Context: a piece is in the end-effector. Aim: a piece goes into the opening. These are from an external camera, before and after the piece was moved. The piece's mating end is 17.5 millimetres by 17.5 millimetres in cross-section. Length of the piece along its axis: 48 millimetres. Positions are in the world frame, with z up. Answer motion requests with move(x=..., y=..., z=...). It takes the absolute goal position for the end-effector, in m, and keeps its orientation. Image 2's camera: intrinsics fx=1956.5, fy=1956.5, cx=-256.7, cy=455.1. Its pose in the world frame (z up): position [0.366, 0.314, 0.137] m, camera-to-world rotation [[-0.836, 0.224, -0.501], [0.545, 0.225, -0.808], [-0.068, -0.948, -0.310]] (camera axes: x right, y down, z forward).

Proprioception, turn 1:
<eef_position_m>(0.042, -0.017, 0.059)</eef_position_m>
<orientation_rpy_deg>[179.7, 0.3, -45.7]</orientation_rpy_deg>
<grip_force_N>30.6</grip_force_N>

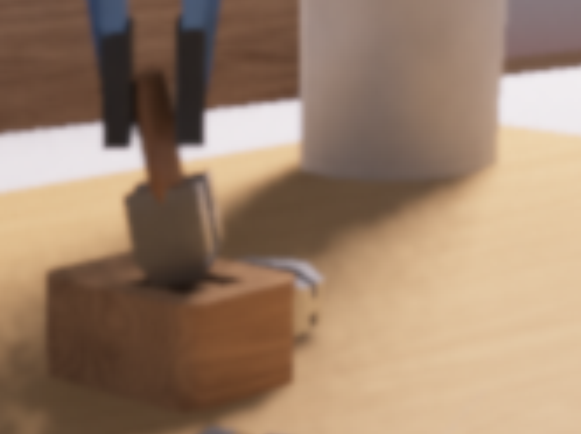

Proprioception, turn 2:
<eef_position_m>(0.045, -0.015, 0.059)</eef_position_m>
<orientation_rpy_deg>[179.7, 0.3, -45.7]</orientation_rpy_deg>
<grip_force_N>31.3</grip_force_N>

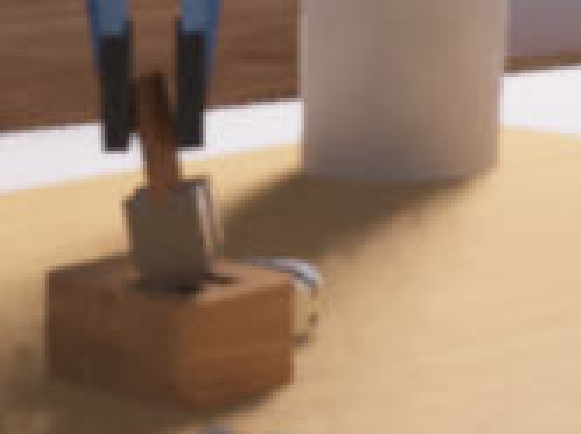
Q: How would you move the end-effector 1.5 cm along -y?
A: move(x=0.045, y=-0.030, z=0.059)
